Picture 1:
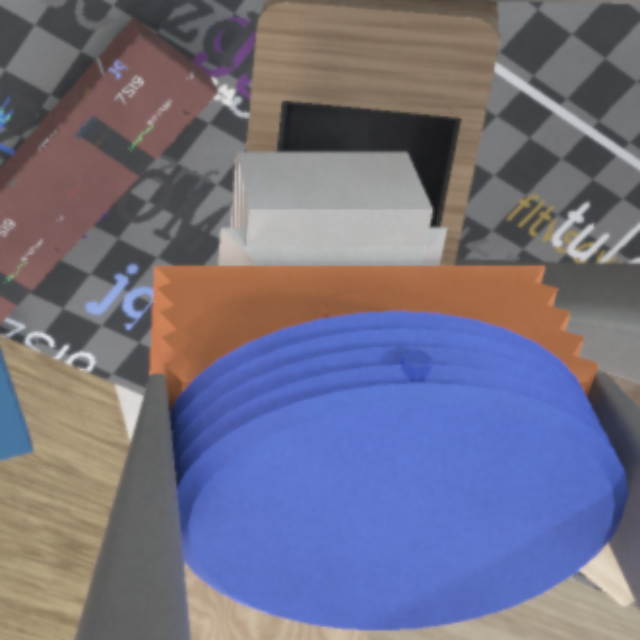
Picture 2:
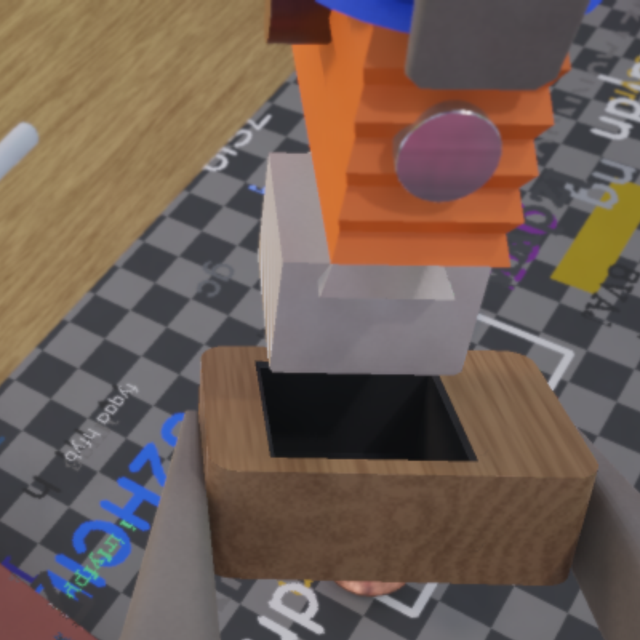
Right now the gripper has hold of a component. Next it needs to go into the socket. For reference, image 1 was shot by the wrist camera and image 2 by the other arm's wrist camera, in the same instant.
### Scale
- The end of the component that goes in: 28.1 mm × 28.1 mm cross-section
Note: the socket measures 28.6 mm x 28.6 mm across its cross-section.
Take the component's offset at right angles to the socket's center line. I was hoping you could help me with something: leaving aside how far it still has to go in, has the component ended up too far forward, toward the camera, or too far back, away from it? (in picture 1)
back

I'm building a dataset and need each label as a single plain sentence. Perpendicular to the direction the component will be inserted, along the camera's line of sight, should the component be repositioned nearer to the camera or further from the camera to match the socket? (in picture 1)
It should be repositioned nearer to the camera.

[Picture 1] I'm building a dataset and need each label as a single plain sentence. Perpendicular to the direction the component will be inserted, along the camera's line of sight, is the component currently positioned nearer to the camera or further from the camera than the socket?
It is positioned further from the camera.

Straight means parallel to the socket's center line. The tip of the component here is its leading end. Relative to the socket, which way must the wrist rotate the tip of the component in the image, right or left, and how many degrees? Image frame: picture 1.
Right, 14 degrees

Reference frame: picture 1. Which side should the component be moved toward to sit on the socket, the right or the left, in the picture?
right

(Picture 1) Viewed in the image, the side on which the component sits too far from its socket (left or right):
Left
